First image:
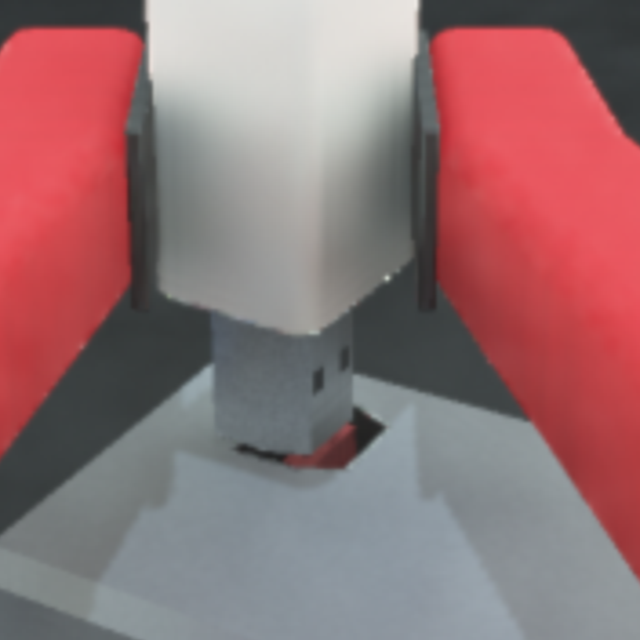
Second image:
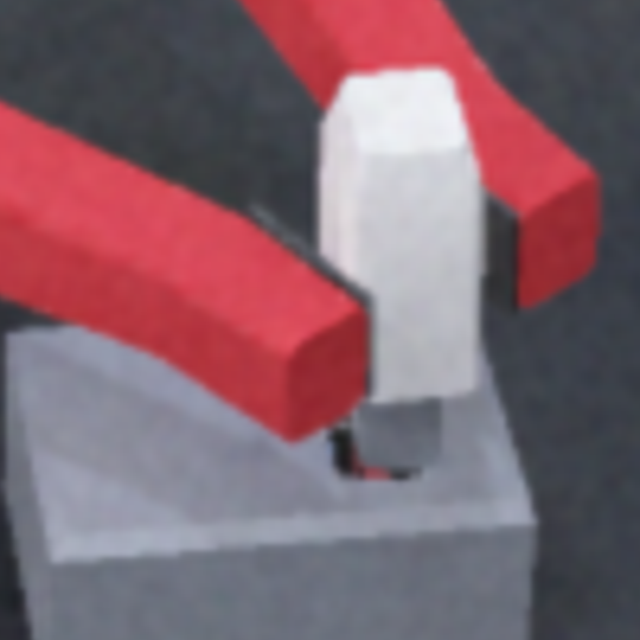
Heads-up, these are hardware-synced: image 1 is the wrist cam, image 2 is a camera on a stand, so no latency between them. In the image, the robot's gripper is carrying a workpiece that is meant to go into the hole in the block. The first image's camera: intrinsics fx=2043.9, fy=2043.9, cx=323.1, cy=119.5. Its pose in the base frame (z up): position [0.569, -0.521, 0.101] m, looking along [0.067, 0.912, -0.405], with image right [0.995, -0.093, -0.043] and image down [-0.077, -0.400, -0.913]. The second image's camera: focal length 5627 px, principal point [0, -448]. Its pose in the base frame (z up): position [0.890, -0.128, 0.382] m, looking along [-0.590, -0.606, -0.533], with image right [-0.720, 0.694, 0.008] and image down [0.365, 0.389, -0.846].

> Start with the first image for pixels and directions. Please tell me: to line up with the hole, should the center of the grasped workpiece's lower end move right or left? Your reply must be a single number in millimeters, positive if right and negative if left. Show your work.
Bottom at [288, 425], hole at [318, 434]
Gap along the axis ≈ 0.3 mm
Pushed straight in, it lands at [288, 429]
Its miss has a component of 29.5 px left
Scale that way ≈ 14.0 px/mm
Offset = 29.5 / 14.0 = 2.1 mm
So: 2.1
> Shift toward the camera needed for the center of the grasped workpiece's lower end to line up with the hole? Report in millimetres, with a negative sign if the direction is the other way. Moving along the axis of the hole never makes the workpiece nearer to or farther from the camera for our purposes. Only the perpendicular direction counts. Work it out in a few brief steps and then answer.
The first image: bottom at [288, 425], hole at [318, 434]
The second image: bottom at [394, 443], hole at [372, 450]
Let g be the gap along the axis, d the offset away from the first image's camera, and s the offset to the right in the first image
s ≈ -2.1 mm
In the first image it looks 0.7 mm out along the axis: 0.84 g + 0.54 d = 0.7
In the second image it looks 0.9 mm out along the axis: 0.75 g - 0.46 d - 0.48 s = 0.9
Solving: g = 0.3 mm, d = 0.8 mm
So: 0.8
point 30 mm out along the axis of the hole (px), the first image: [298, 43]
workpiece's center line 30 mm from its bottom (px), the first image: [285, 33]
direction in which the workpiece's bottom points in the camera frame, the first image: [0.00, 0.92, 0.39]
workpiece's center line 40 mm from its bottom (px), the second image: [404, 123]
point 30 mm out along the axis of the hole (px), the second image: [386, 205]
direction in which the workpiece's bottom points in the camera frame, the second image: [0.02, 0.83, 0.56]
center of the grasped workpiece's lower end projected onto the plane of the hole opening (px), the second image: [394, 445]
